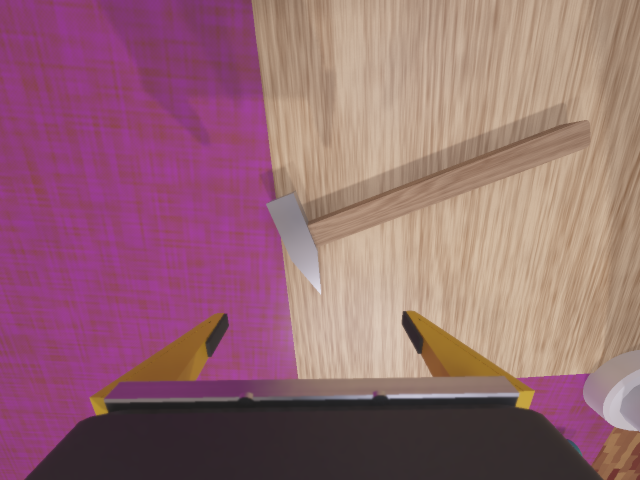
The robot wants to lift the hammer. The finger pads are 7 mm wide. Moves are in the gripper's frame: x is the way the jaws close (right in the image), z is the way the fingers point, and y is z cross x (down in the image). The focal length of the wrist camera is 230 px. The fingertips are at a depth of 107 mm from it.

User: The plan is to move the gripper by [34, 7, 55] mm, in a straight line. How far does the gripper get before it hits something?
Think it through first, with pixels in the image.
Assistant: Path of the gripper's tip: [315, 318] to [365, 278]
Height above the table: 100 mm to 45 mm
Nothing is in the way.
Answer: All the way
